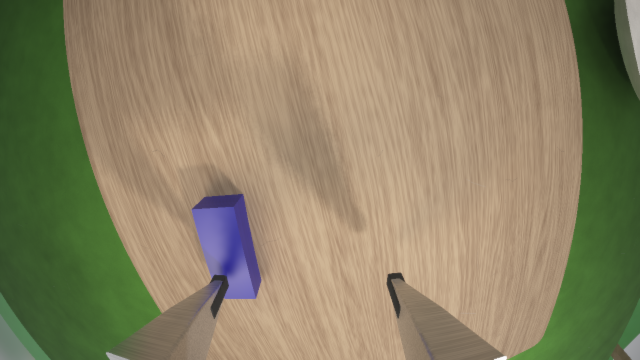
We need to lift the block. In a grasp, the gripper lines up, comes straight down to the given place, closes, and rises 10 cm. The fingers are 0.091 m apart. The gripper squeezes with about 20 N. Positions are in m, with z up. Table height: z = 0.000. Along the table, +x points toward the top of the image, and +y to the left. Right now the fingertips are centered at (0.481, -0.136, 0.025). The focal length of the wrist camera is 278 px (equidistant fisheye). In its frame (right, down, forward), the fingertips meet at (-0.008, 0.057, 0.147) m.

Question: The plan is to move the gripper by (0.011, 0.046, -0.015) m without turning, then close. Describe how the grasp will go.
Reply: It's held firmly, and lifts cleanly.

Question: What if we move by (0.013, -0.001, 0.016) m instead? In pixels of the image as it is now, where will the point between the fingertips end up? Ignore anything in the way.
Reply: (307, 282)

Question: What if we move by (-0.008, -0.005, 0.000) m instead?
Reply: (314, 293)

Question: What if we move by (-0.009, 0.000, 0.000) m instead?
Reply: (306, 295)

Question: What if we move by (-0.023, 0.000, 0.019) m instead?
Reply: (305, 334)
